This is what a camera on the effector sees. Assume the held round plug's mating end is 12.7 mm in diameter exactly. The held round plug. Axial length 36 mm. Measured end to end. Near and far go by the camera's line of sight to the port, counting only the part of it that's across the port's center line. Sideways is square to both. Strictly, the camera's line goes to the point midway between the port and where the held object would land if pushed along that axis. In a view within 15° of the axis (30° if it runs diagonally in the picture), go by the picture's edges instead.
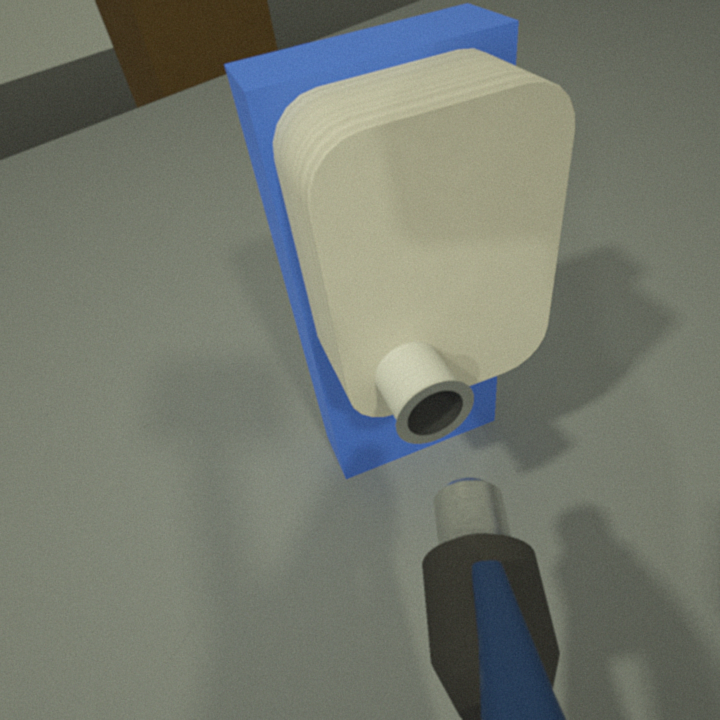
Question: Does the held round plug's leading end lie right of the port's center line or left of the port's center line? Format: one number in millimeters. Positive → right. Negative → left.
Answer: -3.1
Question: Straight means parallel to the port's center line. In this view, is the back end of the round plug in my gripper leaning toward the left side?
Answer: Yes
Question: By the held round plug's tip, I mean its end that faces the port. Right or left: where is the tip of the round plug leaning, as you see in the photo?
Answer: right
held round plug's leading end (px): (466, 491)
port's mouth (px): (435, 413)
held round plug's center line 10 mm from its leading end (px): (474, 540)
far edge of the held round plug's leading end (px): (473, 503)
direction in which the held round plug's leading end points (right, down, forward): [0.00, -0.69, 0.73]
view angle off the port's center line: 54°
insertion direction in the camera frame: [-0.35, -0.62, 0.70]
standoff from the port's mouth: 19.5 mm
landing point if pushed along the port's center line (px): (421, 418)
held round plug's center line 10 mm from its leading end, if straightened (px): (494, 536)
